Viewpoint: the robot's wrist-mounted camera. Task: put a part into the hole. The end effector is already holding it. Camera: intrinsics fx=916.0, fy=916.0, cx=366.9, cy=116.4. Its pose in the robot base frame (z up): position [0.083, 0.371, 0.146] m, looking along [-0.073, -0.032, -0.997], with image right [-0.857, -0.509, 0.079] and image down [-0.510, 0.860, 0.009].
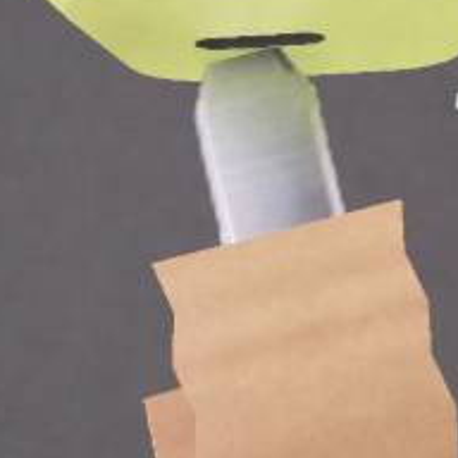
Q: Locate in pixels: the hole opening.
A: (260, 41)
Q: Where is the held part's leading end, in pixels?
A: (243, 58)
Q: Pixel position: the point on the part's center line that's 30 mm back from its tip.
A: (329, 422)
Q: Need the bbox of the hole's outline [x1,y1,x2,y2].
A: [194, 32, 325, 49]
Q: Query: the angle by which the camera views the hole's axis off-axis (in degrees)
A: 74°
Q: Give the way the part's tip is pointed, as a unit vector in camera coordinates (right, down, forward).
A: [-0.25, -0.95, 0.21]
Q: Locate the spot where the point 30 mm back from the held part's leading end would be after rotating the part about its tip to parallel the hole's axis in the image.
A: (251, 434)
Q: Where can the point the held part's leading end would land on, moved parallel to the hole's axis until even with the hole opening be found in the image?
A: (243, 49)
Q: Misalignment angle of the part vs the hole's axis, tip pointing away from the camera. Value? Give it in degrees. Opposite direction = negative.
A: 3
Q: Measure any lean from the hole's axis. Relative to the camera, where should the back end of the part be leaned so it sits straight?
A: Away from the camera
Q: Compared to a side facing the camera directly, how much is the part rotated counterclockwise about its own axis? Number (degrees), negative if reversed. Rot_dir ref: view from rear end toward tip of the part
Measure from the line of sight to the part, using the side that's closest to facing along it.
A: 5
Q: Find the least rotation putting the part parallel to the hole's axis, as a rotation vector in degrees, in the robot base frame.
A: [-3, 1, -11]
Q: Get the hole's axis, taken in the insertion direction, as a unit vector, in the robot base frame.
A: [0.53, -0.83, -0.20]
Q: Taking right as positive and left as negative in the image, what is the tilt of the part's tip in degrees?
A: -11°
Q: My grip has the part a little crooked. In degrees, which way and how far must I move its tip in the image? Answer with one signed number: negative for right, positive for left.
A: -11°
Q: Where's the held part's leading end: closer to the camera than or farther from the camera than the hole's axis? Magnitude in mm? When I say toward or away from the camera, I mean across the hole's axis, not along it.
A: Farther, 2.2 mm
